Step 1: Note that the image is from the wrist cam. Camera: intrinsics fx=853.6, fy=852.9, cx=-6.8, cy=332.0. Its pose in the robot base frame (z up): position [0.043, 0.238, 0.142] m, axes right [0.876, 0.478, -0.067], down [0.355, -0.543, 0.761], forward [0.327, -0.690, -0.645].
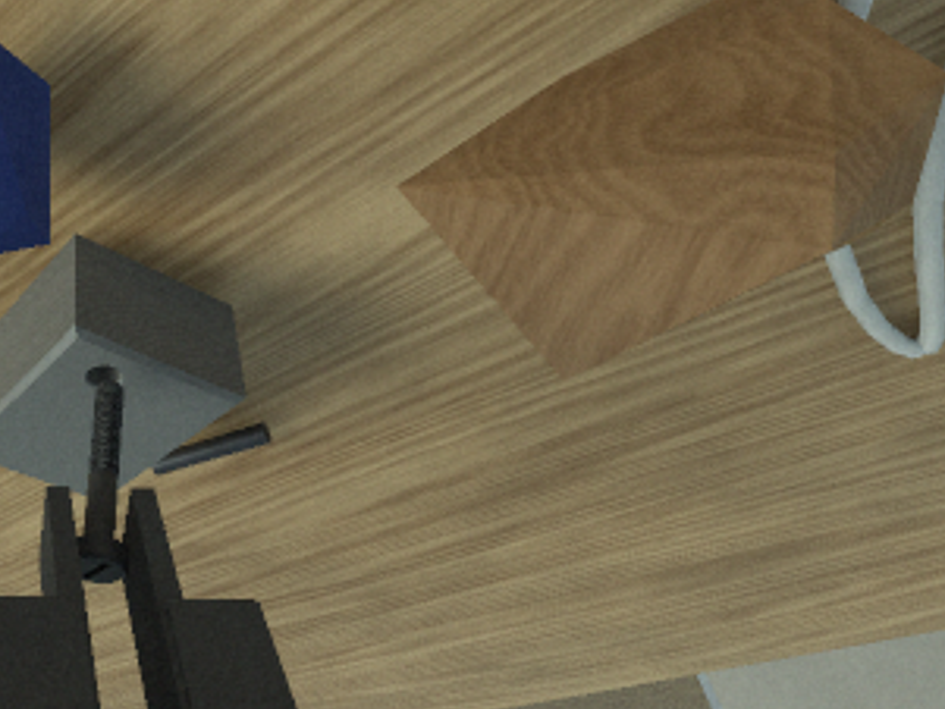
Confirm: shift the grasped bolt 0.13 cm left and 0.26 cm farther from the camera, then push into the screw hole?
Not yet. Swing the grasped bolt's tail end 5° right, pivoting on its tip. Then make that move, and slide it straight in.
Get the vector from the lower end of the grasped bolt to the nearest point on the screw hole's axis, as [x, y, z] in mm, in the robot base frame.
[0.4, -2.9, 0.0]
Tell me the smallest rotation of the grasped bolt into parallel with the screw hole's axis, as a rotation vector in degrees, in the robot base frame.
[-2, 4, 0]
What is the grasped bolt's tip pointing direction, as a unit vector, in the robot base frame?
[0.07, 0.04, -1.00]
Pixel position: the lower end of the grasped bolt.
[110, 388]
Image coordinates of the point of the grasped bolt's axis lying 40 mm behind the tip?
[96, 565]
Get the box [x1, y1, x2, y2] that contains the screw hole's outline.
[86, 367, 121, 388]
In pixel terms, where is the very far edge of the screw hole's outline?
[103, 388]
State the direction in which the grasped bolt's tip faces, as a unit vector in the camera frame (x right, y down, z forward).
[0.15, -0.75, 0.64]
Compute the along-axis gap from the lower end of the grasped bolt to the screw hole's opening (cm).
0.49 cm
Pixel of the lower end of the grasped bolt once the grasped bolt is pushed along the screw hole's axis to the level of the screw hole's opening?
[109, 370]
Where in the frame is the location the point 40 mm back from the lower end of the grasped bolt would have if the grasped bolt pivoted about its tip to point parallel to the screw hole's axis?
[114, 568]
